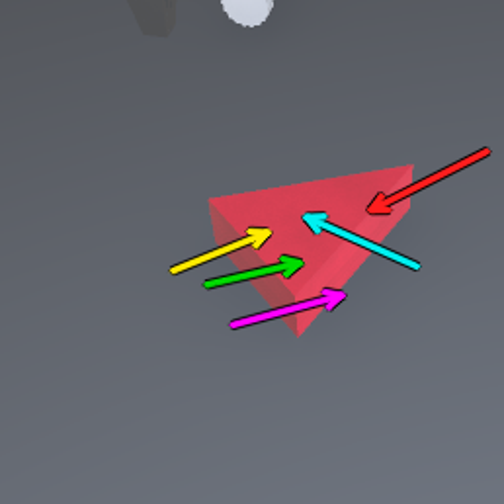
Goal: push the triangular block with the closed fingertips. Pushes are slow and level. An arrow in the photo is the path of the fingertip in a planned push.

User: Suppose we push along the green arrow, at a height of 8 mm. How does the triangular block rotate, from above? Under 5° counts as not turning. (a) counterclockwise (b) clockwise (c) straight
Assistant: a
